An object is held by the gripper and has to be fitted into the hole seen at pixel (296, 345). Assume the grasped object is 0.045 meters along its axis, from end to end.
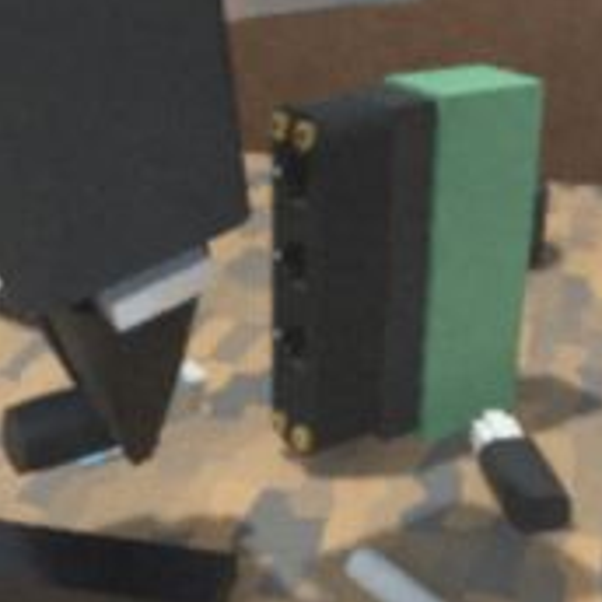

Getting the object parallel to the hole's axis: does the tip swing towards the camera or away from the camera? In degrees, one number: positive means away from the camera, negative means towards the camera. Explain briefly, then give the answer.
If it were straight, the object would be seen about 63° from end-on
It's seen about 63° from end-on
Its rear end leans 63 - 63 = 0°
Final answer: 0

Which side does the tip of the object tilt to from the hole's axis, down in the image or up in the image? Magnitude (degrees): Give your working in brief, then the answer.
Tip at (198, 387)
30 mm back along its center line: (79, 422)
If it were straight, that would be at (78, 421)
The difference has a component of 0.7 px down in the image
At about 4.57 px/mm, that's 0.7 / 4.57 = 0.2 mm
Its rear end leans asin(0.2 / 30) = 0° that way
Final answer: 0 deg

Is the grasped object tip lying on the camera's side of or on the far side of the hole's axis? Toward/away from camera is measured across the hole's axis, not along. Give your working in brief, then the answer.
Tip at (198, 387), hole at (296, 345)
Gap along the axis ≈ 35.2 mm
Pushed straight in, it lands at (320, 351)
Its miss has a component of 21.6 px towards the camera
Scale that way ≈ 2.08 px/mm
Offset = 21.6 / 2.08 = 10.4 mm
Final answer: camera's side
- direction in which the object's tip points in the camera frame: [0.76, -0.23, 0.61]
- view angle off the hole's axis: 58 deg
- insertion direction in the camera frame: [0.76, -0.22, 0.61]
